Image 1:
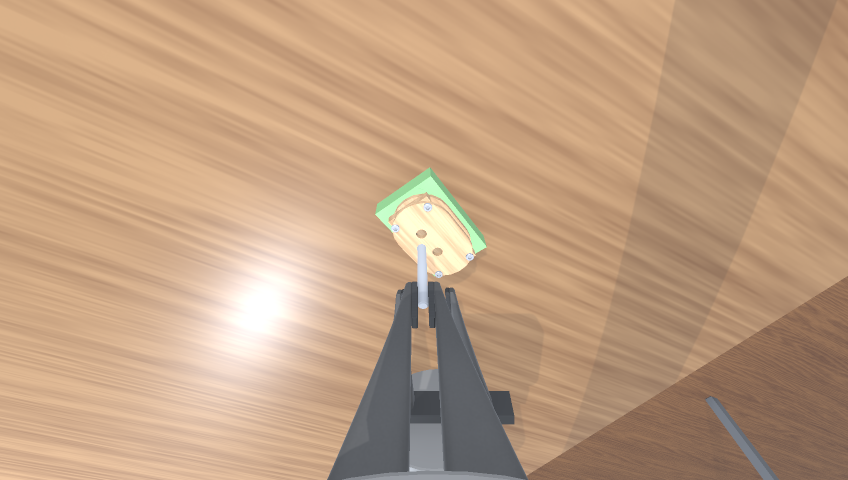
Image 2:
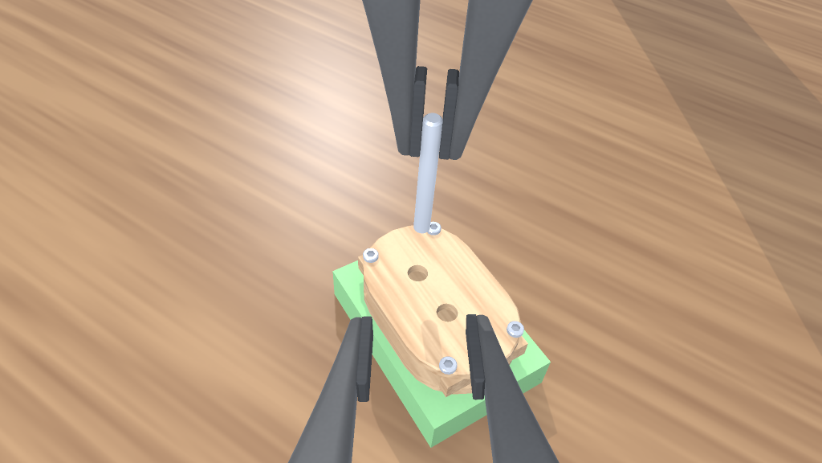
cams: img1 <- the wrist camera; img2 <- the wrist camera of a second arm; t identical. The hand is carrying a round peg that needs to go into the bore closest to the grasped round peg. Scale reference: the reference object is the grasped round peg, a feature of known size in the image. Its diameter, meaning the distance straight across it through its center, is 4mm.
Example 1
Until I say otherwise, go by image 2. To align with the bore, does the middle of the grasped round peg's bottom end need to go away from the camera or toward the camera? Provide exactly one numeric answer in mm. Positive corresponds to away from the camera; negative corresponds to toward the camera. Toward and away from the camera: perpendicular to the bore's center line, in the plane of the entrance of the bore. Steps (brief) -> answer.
Image 2: leading end at (421, 228), bore at (417, 273)
Image 1: leading end at (421, 246), bore at (421, 234)
Let g be the gap along the axis, d the offset away from image 2's camera, and s the offset to the right in image 2
s ≈ -0.1 mm
In image 2 it looks 11.0 mm out along the axis: 0.6 g + 0.8 d = 11.0
In image 1 it looks 5.9 mm out along the axis: 0.56 g - 0.83 d = 5.9
Solving: g = 14.6 mm, d = 2.8 mm
Final answer: -2.8
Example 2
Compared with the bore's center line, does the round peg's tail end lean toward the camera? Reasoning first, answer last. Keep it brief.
Leading end at (421, 228)
30 mm back along its center line: (431, 138)
If it were straight, that would be at (430, 134)
The difference has a component of 4.2 px toward the camera
At about 3.14 px/mm, that's 4.2 / 3.14 = 1.3 mm
Its tail end leans asin(1.3 / 30) = 2° that way, so its leading end points away from the camera
Final answer: Yes
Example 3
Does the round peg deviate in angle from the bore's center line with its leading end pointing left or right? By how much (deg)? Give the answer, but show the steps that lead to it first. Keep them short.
Leading end at (421, 228)
30 mm back along its center line: (431, 138)
If it were straight, that would be at (430, 134)
The difference has a component of 0.9 px right
At about 4.79 px/mm, that's 0.9 / 4.79 = 0.2 mm
Its tail end leans asin(0.2 / 30) = 0° that way
Final answer: 0°
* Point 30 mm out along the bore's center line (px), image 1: (422, 273)
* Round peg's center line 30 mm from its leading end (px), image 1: (422, 295)
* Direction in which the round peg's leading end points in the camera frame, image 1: [-0.01, -0.60, 0.80]
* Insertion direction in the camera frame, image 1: [-0.01, -0.56, 0.83]
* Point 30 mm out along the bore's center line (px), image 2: (425, 192)
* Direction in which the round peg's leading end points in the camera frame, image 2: [-0.05, 0.62, 0.78]
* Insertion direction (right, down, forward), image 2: [-0.05, 0.66, 0.75]
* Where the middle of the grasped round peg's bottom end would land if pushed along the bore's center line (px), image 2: (418, 264)
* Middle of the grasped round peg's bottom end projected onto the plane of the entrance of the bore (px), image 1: (421, 229)
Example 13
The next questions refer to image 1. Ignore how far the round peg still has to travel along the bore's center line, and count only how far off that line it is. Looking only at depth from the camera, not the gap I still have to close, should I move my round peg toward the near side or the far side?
Toward the far side.
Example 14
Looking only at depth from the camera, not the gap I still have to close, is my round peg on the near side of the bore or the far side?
It's on the near side.
